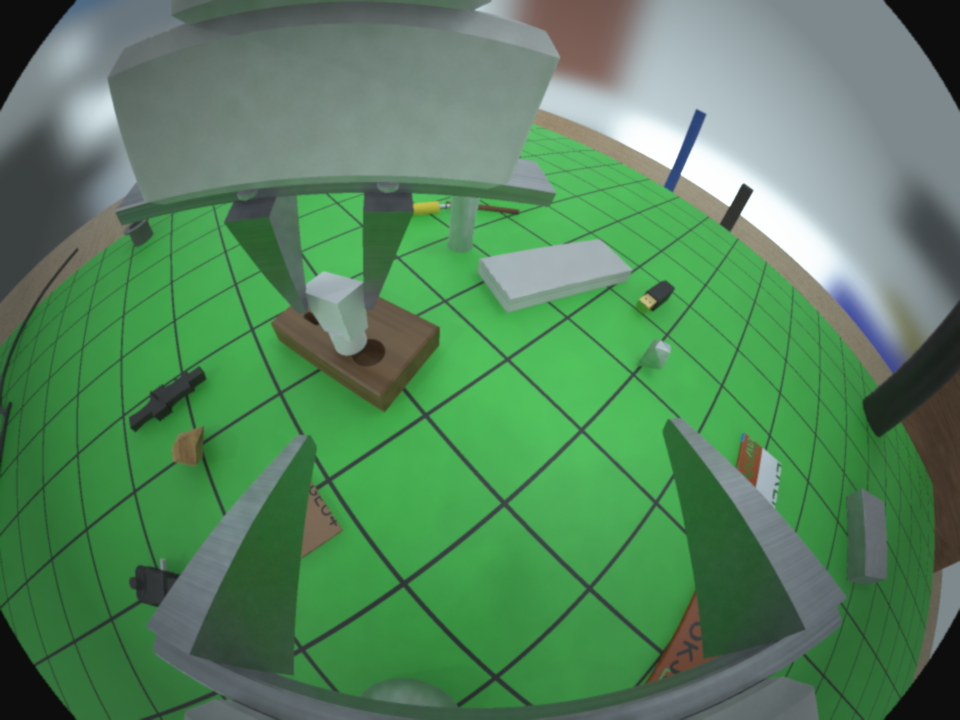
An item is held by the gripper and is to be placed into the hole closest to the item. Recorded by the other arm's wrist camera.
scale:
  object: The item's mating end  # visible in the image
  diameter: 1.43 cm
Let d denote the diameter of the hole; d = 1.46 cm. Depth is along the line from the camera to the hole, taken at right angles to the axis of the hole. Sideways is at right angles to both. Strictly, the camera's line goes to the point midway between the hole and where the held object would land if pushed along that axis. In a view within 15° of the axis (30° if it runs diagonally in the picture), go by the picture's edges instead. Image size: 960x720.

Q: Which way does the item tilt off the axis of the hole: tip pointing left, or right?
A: Right
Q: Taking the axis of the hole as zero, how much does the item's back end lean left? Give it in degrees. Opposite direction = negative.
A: 5
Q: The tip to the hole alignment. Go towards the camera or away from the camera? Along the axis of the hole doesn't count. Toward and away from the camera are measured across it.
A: Towards
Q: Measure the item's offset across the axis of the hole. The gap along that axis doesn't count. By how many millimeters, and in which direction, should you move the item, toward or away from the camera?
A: 5.6 mm toward the camera
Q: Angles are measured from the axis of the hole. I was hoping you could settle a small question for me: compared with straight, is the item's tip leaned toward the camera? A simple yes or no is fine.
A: Yes
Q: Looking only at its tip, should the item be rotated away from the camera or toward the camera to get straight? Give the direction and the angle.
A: Away from the camera, 10°
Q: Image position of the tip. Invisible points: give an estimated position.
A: [351, 343]
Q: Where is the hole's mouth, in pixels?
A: [368, 352]
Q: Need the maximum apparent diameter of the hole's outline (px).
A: 34 px
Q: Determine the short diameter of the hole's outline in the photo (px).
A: 27 px
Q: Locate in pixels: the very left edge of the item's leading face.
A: [336, 349]
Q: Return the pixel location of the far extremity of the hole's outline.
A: [364, 339]
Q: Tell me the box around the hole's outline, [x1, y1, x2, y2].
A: [351, 338, 385, 366]
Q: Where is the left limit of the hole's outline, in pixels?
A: [351, 356]
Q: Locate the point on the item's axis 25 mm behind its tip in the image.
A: [333, 296]
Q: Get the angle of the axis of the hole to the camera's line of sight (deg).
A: 38°
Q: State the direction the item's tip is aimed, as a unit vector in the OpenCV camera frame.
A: [0.04, 0.69, 0.73]
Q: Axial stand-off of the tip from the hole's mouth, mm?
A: 1.5 mm
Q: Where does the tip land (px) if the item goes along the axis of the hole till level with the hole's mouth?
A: [352, 346]
